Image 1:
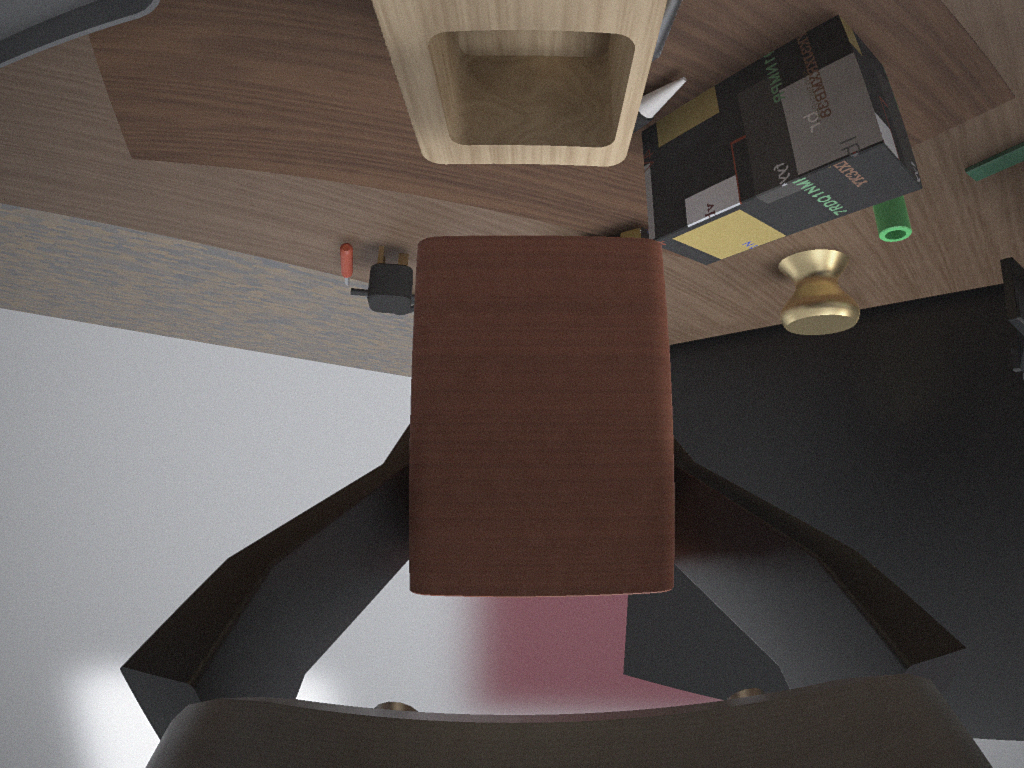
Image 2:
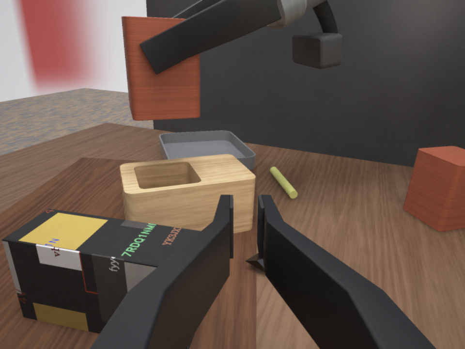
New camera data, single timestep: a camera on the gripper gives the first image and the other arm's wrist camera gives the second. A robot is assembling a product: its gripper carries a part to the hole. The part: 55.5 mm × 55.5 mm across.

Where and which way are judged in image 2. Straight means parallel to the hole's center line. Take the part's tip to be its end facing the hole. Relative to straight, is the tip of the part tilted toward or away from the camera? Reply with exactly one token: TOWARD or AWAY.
AWAY
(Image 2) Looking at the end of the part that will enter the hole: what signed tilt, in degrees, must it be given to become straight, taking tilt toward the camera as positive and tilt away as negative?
2°
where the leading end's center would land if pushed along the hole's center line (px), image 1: (539, 96)
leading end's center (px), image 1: (536, 279)
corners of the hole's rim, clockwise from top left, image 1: (424, 32), (638, 35), (613, 148), (451, 145)
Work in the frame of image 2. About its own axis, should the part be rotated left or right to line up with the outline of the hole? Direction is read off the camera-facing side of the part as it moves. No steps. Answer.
right
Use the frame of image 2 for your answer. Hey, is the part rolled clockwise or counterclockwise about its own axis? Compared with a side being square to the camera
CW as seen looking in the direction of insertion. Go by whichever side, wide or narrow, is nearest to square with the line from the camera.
counterclockwise
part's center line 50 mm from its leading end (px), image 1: (538, 472)
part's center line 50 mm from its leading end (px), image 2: (160, 51)
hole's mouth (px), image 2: (166, 174)
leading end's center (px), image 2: (163, 111)
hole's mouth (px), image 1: (531, 94)
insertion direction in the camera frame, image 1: [0.03, -0.99, 0.17]
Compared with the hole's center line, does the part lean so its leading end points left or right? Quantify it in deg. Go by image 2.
0 degrees
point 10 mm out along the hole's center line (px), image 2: (166, 164)
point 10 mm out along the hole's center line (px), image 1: (531, 119)
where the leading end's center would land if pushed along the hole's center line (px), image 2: (166, 175)
